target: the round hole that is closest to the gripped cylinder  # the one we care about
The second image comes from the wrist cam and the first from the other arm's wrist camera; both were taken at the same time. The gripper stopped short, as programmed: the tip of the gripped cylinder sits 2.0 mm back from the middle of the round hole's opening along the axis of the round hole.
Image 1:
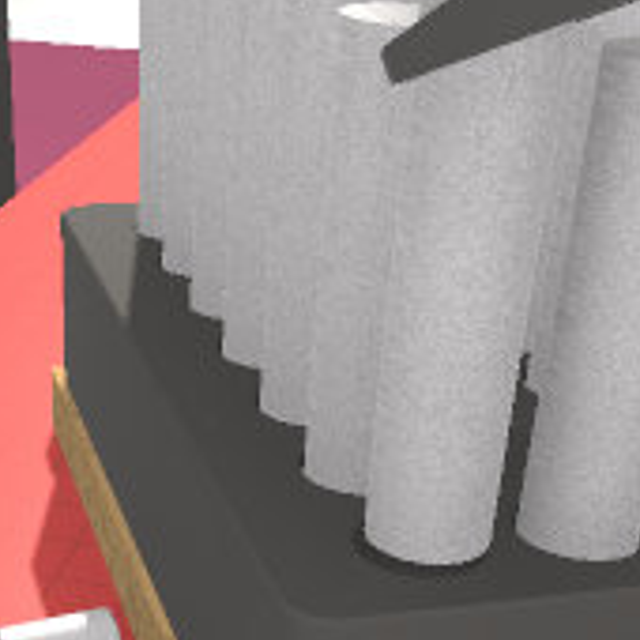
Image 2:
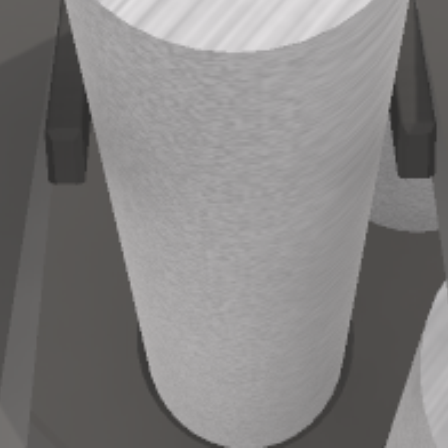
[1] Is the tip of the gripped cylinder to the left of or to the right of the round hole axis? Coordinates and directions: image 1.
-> Right
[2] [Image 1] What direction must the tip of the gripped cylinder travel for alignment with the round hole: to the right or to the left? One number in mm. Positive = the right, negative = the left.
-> -0.9
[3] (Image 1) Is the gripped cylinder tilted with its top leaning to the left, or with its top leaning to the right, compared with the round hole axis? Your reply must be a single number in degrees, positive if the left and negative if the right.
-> 0
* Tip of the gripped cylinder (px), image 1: (426, 533)
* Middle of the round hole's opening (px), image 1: (419, 542)
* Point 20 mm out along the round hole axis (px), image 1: (436, 421)
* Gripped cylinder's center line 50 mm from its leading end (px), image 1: (472, 196)
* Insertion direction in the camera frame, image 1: [-0.04, 0.82, 0.57]
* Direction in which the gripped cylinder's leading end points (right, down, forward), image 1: [-0.04, 0.82, 0.56]
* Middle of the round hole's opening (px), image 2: (245, 334)
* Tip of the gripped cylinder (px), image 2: (245, 340)
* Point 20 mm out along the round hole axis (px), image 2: (243, 282)
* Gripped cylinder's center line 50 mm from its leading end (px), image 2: (241, 183)
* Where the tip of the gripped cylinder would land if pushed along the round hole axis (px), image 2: (245, 344)
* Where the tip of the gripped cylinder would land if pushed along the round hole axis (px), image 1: (425, 544)
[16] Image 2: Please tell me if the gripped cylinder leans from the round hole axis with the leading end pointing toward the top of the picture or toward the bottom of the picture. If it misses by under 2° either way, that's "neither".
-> neither
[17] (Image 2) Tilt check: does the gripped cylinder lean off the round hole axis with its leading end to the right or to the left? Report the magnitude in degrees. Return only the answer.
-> 0°
